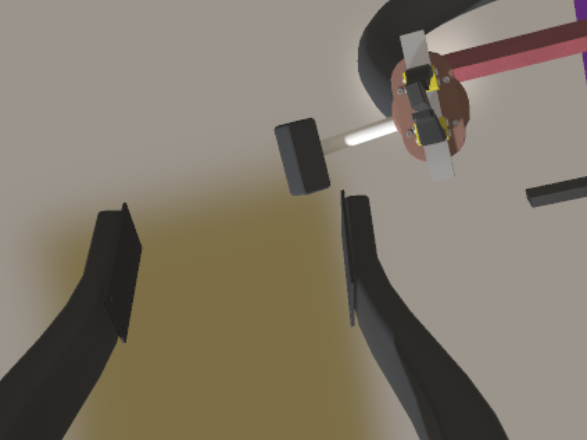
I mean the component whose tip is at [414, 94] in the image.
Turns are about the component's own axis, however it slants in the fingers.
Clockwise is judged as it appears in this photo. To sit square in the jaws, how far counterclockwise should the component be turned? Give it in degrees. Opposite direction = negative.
-5.8
